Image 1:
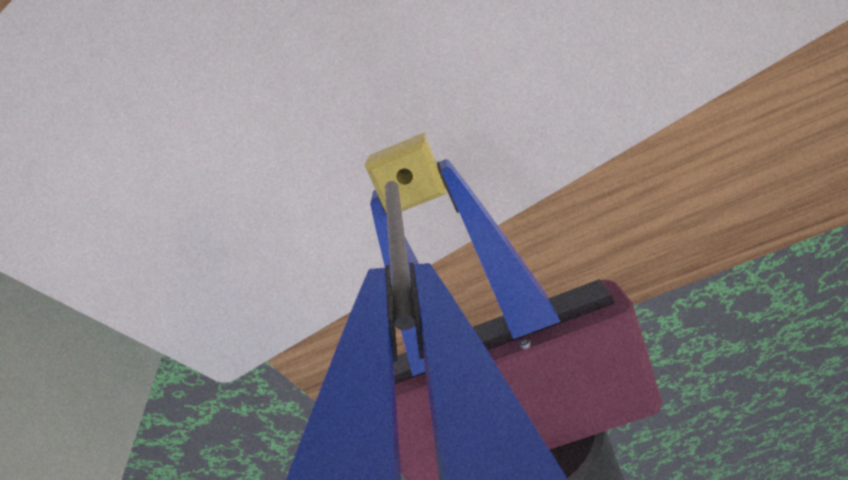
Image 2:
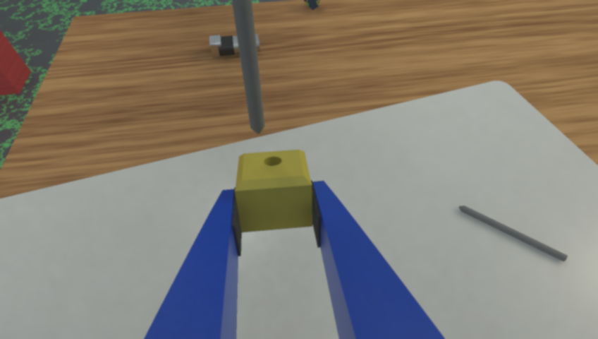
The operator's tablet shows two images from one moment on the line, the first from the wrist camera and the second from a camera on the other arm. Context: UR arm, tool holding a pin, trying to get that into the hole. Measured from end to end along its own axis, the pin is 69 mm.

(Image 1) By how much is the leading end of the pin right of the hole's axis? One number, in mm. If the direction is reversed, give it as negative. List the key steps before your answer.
Tip at (391, 183), hole at (404, 176)
Gap along the axis ≈ 10.2 mm
Pushed straight in, it lands at (392, 176)
Its miss has a component of 11.8 px left
Scale that way ≈ 2.72 px/mm
Offset = 11.8 / 2.72 = 4.3 mm
Answer: -4.3
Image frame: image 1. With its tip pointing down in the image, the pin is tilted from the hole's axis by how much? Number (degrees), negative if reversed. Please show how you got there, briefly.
Tip at (391, 183)
50 mm back along its center line: (399, 271)
If it were straight, that would be at (380, 234)
The difference has a component of 39.9 px down in the image
At about 3.58 px/mm, that's 39.9 / 3.58 = 11.1 mm
Its tail end leans asin(11.1 / 50) = 13° that way, so its tip points up in the image
Answer: -13
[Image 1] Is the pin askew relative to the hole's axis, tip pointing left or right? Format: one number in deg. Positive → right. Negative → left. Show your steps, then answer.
Tip at (391, 183)
50 mm back along its center line: (399, 271)
If it were straight, that would be at (380, 234)
The difference has a component of 17.8 px right
At about 3.89 px/mm, that's 17.8 / 3.89 = 4.6 mm
Its tail end leans asin(4.6 / 50) = 5° that way, so its tip points left
Answer: -5
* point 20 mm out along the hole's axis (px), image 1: (402, 191)
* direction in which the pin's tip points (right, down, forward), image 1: [-0.10, -0.57, 0.82]
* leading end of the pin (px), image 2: (258, 132)
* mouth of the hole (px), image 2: (272, 161)
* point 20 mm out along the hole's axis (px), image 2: (268, 105)
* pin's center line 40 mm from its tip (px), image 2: (242, 7)
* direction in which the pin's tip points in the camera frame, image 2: [0.01, 0.69, 0.73]
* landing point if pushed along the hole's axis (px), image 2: (261, 159)
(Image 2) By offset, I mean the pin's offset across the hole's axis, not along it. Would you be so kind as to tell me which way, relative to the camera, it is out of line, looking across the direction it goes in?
Away from the camera
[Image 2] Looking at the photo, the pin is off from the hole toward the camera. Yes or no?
No
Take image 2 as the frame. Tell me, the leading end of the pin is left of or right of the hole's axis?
left
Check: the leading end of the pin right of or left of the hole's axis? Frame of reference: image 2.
left
